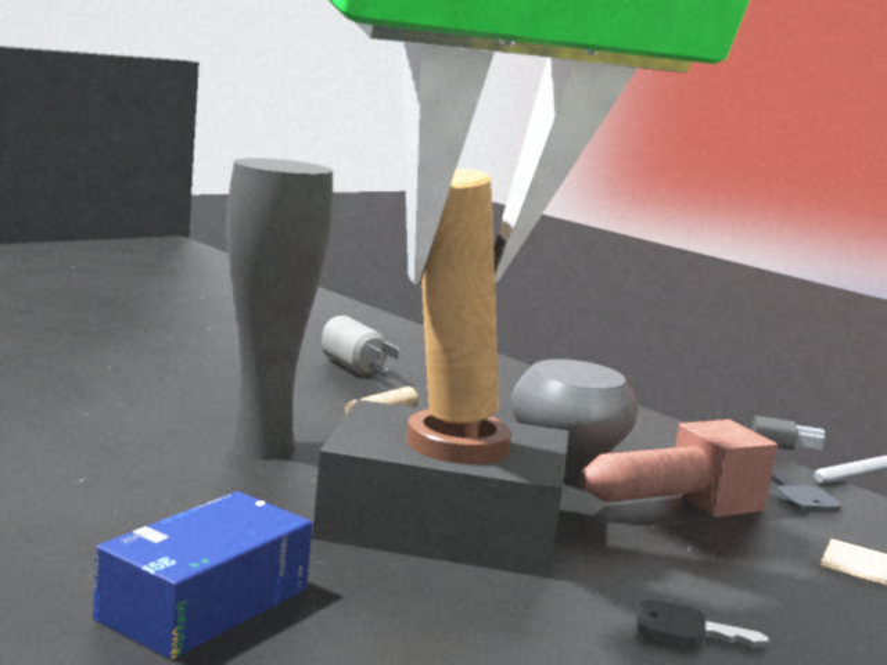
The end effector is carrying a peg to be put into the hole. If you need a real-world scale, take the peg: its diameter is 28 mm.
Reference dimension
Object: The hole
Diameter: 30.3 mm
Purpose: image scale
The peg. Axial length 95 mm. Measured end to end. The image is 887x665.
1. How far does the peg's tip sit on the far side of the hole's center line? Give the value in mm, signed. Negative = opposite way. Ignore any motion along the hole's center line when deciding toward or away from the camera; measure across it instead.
-0.6

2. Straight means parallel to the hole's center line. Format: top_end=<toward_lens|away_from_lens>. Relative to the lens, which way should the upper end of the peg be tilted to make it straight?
top_end=away_from_lens

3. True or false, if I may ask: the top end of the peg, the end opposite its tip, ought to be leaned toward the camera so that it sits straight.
False

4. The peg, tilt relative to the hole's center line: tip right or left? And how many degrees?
Right, 9°

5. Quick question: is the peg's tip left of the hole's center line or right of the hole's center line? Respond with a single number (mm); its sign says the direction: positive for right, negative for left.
+0.9

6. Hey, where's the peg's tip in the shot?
x=464, y=411

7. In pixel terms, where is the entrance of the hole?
x=460, y=425

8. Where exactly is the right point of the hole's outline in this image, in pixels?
x=497, y=429

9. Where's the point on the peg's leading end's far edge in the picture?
x=465, y=399

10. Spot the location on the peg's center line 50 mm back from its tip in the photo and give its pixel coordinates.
x=458, y=292

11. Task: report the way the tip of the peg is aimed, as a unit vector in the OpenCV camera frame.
[0.05, 0.94, 0.33]

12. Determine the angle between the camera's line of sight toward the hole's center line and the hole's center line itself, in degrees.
71°

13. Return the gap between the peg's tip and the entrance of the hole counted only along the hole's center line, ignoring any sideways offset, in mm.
6.4 mm

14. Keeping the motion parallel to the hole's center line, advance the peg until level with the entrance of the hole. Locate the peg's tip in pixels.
x=462, y=426
